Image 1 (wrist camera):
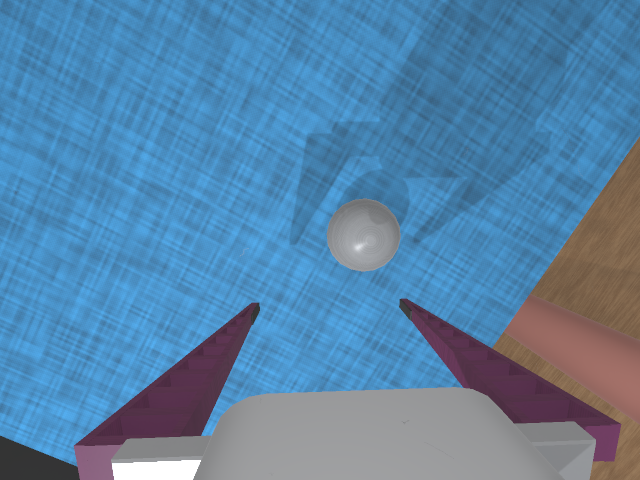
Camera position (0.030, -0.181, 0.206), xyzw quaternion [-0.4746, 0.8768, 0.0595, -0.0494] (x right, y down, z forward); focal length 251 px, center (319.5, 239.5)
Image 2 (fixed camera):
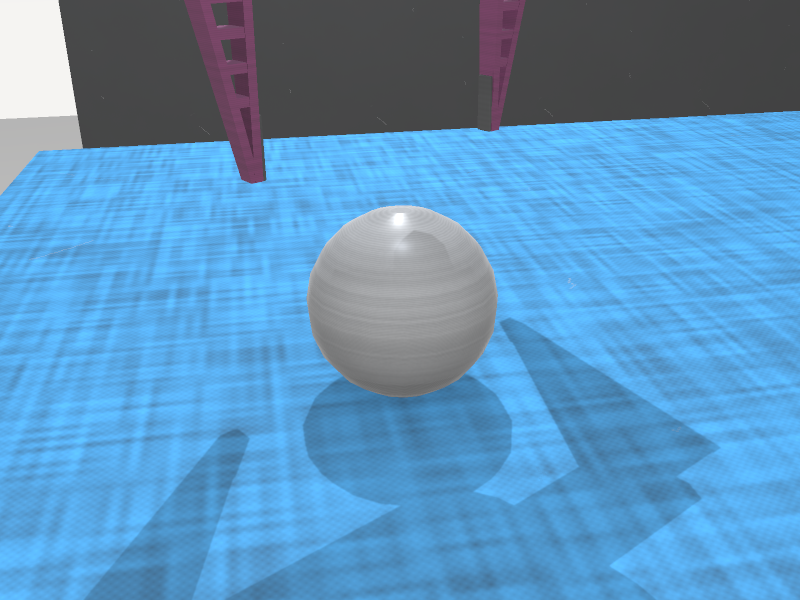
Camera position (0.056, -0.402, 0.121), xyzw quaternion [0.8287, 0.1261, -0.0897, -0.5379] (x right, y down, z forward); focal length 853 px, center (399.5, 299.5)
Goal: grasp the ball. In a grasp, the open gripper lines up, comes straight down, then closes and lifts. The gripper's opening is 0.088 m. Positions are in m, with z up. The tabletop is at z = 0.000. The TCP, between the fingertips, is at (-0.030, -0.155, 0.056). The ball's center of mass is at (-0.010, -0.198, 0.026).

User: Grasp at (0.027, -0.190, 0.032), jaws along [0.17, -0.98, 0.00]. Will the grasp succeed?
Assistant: No.
